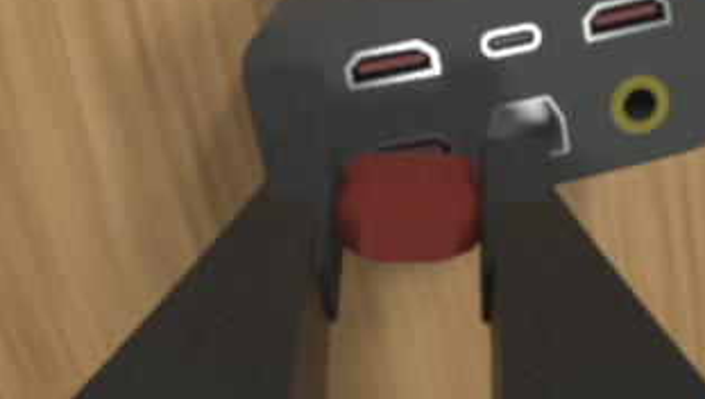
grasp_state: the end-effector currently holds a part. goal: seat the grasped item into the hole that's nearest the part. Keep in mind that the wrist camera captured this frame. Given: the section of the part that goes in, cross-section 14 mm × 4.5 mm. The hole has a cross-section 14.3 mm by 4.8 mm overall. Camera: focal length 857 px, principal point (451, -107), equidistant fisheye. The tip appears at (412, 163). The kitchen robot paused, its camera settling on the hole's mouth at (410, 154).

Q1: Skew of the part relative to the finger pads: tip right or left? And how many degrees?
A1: Left, 2°
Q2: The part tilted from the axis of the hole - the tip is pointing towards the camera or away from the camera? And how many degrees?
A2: Away, 1°
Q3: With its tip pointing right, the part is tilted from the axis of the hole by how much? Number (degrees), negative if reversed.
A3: 3
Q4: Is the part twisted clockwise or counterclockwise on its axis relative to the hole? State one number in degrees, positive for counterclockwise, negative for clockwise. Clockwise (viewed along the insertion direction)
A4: -11
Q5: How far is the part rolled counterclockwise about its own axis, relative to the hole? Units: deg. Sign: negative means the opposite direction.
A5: -11
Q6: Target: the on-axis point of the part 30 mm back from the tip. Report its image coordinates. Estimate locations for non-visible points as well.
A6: (408, 237)
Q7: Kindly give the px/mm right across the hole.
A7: 5.7
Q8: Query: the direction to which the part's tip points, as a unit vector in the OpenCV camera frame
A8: [-0.03, -0.03, 1.00]
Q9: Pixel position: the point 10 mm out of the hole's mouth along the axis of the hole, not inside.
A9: (412, 175)
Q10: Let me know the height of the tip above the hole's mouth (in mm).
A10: 7 mm
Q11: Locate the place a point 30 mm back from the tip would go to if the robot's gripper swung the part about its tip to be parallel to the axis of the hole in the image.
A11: (420, 240)
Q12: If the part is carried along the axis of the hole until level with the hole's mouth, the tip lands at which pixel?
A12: (410, 150)
